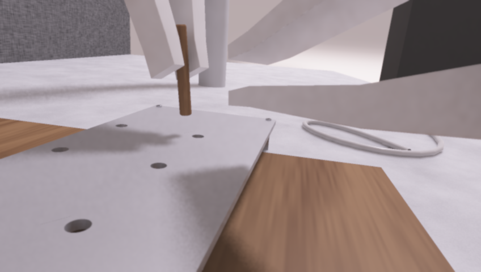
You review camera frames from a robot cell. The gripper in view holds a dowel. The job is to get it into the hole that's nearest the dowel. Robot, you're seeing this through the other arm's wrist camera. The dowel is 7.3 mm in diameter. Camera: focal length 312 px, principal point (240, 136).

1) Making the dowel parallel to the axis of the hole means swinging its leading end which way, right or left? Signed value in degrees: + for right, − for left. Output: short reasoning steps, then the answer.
Leading end at (185, 114)
50 mm back along its center line: (179, 27)
If it were straight, that would be at (188, 28)
The difference has a component of 8.2 px left
At about 1.82 px/mm, that's 8.2 / 1.82 = 4.5 mm
Its back end leans asin(4.5 / 50) = 5° that way, so its leading end points right
=> -5
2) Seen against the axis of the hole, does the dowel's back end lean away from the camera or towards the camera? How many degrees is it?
Towards, 4°
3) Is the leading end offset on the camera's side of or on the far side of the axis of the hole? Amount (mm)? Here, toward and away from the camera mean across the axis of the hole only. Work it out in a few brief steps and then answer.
Leading end at (185, 114), hole at (197, 136)
Gap along the axis ≈ 12.3 mm
Pushed straight in, it lands at (185, 133)
Its miss has a component of 1.9 px away from the camera
Scale that way ≈ 0.46 px/mm
Offset = 1.9 / 0.46 = 4.1 mm
=> Far side, 4.1 mm
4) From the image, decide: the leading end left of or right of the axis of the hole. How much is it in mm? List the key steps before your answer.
Leading end at (185, 114), hole at (197, 136)
Gap along the axis ≈ 12.3 mm
Pushed straight in, it lands at (185, 133)
Its miss has a component of 12.8 px left
Scale that way ≈ 1.64 px/mm
Offset = 12.8 / 1.64 = 7.8 mm
=> Left, 7.8 mm
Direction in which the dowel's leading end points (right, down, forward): [0.00, 0.94, 0.35]
